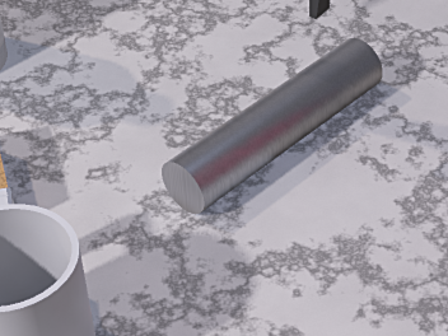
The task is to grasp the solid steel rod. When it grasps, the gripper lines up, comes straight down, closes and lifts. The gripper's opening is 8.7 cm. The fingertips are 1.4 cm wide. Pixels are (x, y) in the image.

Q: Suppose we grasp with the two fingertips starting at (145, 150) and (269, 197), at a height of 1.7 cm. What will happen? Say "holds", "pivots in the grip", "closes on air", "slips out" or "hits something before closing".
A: pivots in the grip
